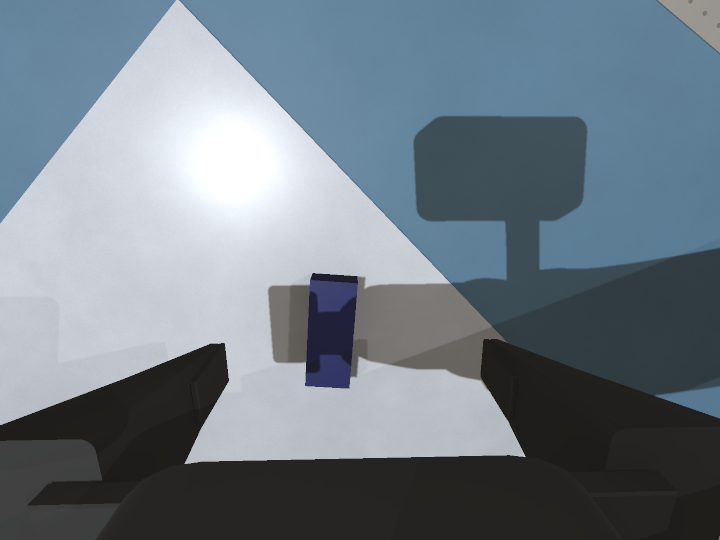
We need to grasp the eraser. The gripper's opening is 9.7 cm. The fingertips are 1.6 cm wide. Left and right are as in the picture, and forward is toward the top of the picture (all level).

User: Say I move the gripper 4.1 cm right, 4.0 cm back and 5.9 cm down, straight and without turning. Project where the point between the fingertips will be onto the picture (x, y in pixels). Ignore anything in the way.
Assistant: (427, 372)

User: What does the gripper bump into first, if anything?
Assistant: The eraser

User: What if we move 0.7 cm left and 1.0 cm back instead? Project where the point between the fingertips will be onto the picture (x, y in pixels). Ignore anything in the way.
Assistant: (337, 382)

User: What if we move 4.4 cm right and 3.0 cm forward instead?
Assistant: (476, 284)

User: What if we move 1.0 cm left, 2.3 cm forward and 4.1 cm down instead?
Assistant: (334, 273)

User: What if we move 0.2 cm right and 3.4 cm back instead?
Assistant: (361, 436)

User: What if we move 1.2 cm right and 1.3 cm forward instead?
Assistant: (387, 328)

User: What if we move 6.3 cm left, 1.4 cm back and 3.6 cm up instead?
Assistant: (143, 465)

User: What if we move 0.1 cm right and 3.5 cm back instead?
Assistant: (357, 438)
